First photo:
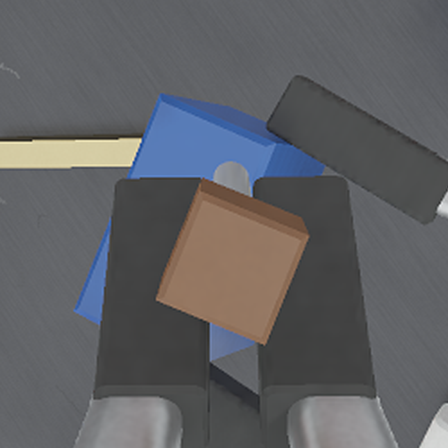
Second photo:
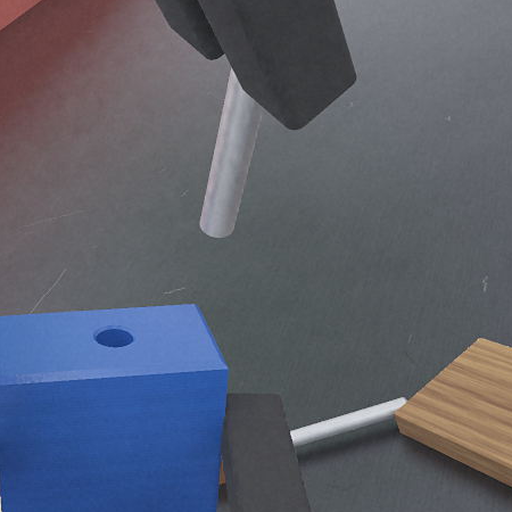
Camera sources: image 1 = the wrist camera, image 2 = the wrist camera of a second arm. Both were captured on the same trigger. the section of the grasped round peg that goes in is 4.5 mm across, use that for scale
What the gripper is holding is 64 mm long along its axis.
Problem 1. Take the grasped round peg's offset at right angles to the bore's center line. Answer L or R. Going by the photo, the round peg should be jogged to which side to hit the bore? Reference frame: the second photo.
L
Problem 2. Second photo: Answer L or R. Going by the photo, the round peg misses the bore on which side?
R
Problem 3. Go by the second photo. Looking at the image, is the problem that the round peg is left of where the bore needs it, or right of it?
It's right of it.
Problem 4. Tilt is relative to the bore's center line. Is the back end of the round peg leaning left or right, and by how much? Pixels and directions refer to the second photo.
Right, 5°
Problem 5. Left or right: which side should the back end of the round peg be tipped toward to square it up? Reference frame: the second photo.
Left
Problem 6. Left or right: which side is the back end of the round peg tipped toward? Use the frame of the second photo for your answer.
Right
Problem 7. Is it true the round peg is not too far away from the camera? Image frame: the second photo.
Yes
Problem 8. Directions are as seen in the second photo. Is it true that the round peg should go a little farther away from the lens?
Yes
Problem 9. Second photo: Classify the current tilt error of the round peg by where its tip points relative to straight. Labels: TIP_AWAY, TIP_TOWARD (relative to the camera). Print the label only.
TIP_AWAY
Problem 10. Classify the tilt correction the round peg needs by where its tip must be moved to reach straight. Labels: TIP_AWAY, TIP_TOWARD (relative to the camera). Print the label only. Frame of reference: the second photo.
TIP_TOWARD
